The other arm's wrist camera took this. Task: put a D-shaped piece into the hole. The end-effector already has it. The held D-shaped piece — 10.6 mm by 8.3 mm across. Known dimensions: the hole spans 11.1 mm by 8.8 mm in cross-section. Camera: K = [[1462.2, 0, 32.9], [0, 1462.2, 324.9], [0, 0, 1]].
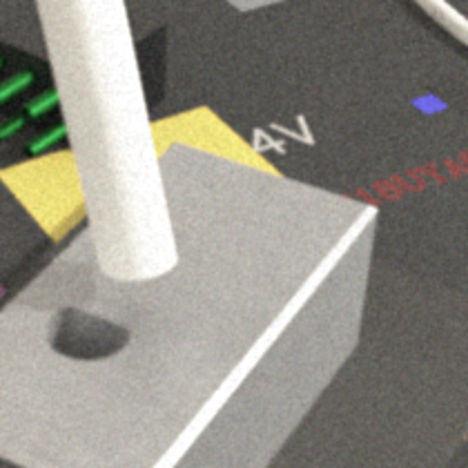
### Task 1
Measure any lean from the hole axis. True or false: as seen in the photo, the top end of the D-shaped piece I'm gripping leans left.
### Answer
True

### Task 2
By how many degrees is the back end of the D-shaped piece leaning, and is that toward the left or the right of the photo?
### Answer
12°, toward the left.

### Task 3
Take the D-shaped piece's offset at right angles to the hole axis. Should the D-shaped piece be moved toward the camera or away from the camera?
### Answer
toward the camera

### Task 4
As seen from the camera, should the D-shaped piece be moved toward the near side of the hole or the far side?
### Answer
near

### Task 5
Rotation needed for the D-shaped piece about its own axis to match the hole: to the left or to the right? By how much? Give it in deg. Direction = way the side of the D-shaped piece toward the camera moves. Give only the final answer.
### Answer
right, 31°

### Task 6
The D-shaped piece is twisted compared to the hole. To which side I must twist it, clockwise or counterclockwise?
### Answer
Counterclockwise

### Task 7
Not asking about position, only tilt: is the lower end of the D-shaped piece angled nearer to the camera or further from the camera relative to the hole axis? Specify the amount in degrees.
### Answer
nearer, 10°

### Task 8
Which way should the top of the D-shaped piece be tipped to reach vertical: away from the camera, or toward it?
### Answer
toward
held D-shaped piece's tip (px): [141, 261]
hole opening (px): [87, 331]
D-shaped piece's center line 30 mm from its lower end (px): [92, 45]
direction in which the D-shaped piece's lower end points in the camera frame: [0.23, 0.84, 0.49]
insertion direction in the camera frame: [0.03, 0.75, 0.66]
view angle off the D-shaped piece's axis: 62°
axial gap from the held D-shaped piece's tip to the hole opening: 5.1 mm
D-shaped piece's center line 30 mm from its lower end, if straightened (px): [145, 60]
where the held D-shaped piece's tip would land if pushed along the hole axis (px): [140, 291]
